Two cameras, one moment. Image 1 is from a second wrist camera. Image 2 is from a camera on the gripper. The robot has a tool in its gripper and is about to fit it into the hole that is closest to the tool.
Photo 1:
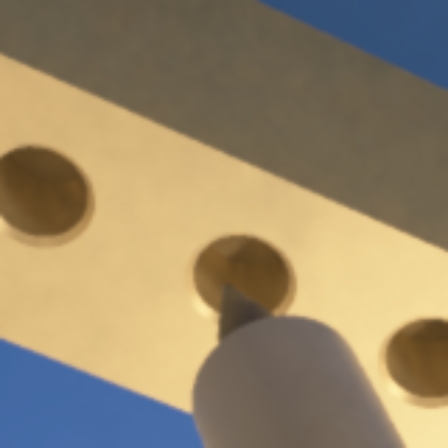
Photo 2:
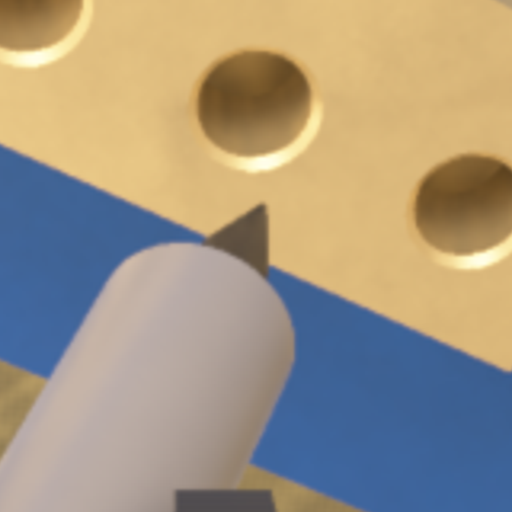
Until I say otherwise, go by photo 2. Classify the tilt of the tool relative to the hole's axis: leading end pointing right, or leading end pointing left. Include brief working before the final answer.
Leading end at (262, 208)
30 mm back along its center line: (119, 477)
If it were straight, that would be at (292, 487)
The difference has a component of 171.3 px left
At about 18.32 px/mm, that's 171.3 / 18.32 = 9.4 mm
Its rear end leans asin(9.4 / 30) = 18° that way, so its leading end points right
Final answer: Right
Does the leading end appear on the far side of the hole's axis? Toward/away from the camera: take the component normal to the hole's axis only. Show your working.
Photo 2: leading end at (262, 208), hole at (255, 109)
Photo 1: leading end at (226, 287), hole at (240, 282)
Let g be the gap along the axis, d the offset away from photo 2's camera, and s the offset to the right in photo 2
s ≈ -0.2 mm
In photo 2 it looks 6.1 mm out along the axis: 0.46 g + 0.89 d = 6.1
In photo 1 it looks 0.6 mm out along the axis: 0.52 g - 0.8 d + 0.29 s = 0.6
Solving: g = 6.6 mm, d = 3.5 mm
Final answer: Yes
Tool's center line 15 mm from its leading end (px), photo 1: (276, 392)
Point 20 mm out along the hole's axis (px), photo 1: (218, 429)
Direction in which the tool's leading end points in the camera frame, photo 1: [-0.31, -0.63, 0.71]
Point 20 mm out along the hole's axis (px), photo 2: (272, 270)
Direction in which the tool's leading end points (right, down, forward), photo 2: [0.31, -0.66, 0.69]
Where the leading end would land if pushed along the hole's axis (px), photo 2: (257, 157)
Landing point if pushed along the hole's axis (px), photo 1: (233, 242)
